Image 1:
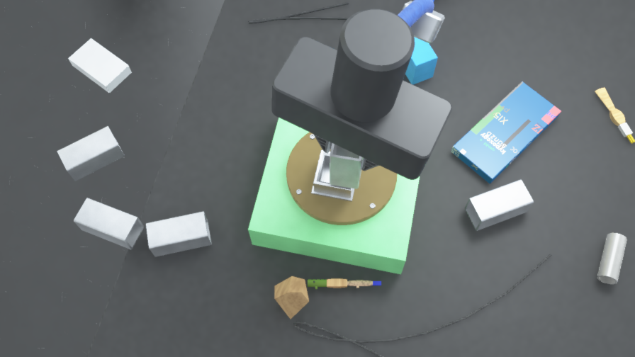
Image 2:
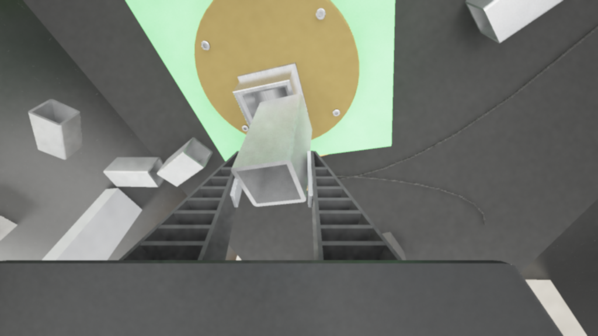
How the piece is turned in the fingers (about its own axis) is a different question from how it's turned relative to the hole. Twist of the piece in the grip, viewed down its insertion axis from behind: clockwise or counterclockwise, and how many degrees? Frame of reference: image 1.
Counterclockwise 16°

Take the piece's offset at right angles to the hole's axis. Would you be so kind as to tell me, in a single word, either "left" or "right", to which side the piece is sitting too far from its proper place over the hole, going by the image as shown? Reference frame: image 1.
right

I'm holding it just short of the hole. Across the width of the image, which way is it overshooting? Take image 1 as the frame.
To the right.

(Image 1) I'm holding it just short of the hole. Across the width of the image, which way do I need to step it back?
To the left.

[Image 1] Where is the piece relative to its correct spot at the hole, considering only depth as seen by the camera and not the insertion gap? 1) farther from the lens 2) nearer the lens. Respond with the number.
2
